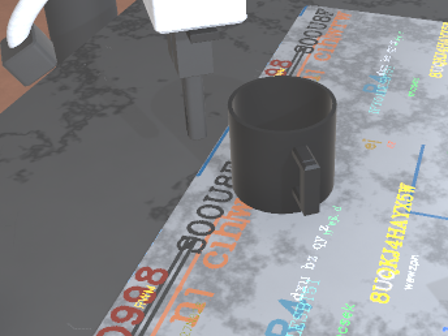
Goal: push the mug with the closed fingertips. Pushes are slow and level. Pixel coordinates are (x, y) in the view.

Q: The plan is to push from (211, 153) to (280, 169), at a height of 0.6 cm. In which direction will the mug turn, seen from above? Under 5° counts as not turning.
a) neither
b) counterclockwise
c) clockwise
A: c
